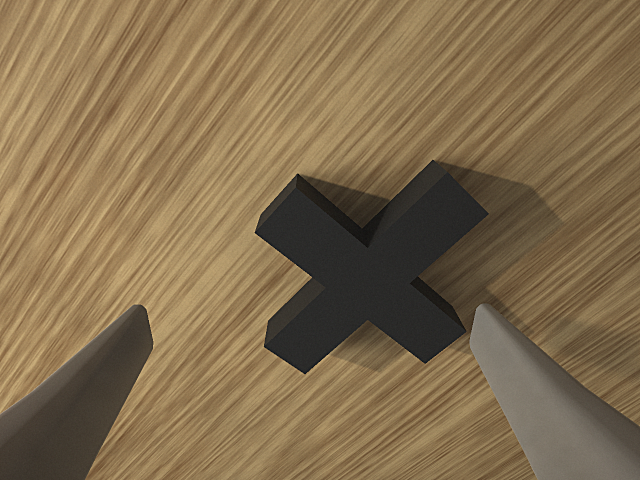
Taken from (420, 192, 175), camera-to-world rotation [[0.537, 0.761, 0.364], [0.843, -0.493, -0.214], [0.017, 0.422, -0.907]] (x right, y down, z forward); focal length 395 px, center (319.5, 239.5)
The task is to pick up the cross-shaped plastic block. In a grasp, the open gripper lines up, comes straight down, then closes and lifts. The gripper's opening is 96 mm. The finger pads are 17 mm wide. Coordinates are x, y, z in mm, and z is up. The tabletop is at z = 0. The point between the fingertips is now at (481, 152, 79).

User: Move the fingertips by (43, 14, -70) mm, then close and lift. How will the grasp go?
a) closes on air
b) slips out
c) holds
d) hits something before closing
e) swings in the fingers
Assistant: c

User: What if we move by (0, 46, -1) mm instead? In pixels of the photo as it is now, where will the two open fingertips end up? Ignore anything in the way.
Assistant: (278, 249) and (626, 249)

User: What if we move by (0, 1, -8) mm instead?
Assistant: (161, 309) and (465, 308)

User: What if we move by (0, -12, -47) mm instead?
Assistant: (171, 267) and (404, 267)

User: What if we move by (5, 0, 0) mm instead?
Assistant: (160, 336) and (478, 335)
